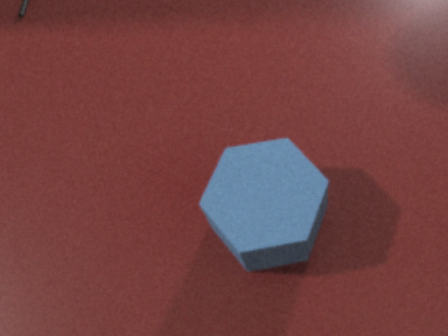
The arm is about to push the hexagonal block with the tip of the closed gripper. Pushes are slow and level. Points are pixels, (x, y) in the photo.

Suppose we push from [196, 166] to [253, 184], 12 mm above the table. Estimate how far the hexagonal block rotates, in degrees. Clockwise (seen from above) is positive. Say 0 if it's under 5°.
13
